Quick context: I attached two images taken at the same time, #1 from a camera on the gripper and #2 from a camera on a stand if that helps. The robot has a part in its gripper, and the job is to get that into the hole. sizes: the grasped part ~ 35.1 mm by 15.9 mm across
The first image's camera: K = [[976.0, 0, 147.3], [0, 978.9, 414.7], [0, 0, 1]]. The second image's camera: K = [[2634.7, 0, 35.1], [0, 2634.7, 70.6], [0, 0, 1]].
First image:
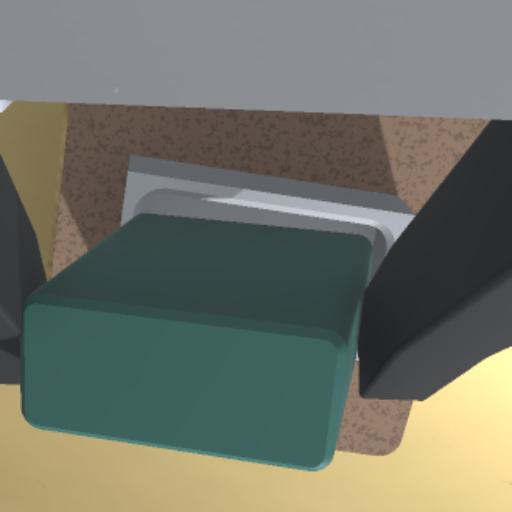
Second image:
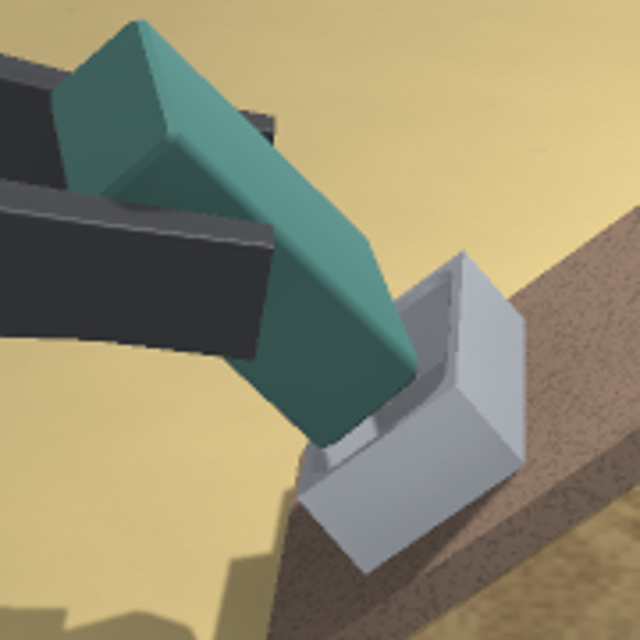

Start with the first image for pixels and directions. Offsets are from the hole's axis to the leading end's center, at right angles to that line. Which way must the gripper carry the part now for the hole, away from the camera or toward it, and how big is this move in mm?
Away from the camera, 2 mm.

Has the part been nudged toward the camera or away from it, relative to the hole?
Toward it

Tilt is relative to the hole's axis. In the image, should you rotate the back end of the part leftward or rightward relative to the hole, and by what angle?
Rightward, 13°

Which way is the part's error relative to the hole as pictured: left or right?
Left

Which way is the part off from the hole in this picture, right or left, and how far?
Left, 2 mm

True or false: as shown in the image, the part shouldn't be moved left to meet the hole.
True

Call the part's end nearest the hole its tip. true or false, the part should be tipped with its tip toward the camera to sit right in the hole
true

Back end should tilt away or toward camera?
away

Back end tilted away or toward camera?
toward

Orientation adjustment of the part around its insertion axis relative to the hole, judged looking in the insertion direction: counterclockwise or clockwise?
clockwise
